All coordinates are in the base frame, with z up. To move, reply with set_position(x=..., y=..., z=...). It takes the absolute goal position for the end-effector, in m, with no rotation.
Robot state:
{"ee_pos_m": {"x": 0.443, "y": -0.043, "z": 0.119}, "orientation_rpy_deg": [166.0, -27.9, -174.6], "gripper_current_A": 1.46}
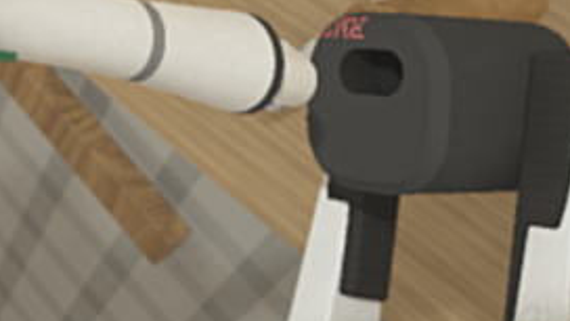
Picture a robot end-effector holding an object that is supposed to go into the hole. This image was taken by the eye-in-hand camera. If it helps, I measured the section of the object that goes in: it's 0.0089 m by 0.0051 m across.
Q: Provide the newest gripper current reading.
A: 1.46 A

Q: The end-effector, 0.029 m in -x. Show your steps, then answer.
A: Now at {"x": 0.443, "y": -0.043, "z": 0.119}
Move by {"x": -0.029, "y": 0.000, "z": 0.000}
x: 0.443 - 0.029 = 0.414
y: -0.043 + 0.000 = -0.043
z: 0.119 + 0.000 = 0.119
So: set_position(x=0.414, y=-0.043, z=0.119)
